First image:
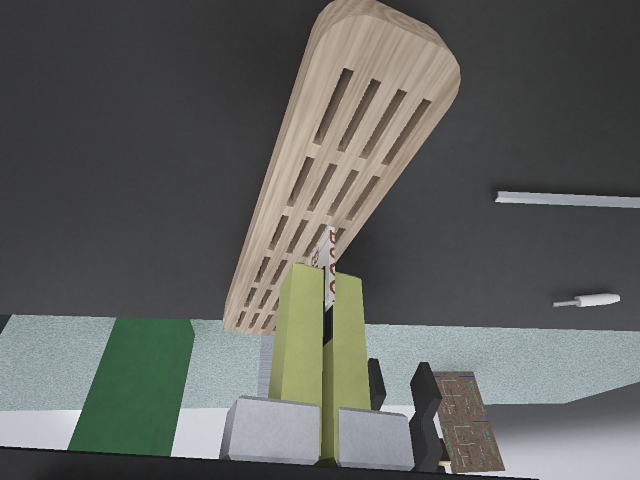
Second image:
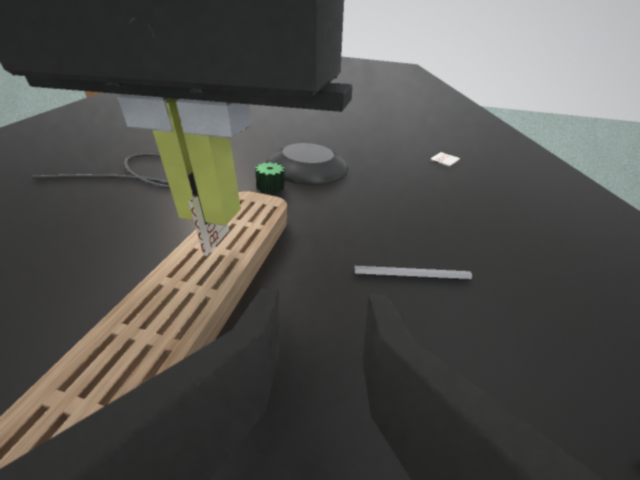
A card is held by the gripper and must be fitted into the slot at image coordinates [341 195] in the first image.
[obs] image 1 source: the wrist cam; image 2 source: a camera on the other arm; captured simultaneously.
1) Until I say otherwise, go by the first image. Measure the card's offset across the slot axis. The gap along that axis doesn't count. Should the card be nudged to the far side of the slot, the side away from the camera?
No

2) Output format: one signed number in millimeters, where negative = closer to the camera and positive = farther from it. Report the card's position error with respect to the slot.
17

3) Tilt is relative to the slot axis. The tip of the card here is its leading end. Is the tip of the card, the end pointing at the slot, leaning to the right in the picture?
Yes

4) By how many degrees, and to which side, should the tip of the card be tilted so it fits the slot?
4° to the left

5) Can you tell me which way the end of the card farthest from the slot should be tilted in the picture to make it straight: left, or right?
Right

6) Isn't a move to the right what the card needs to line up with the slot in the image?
Yes
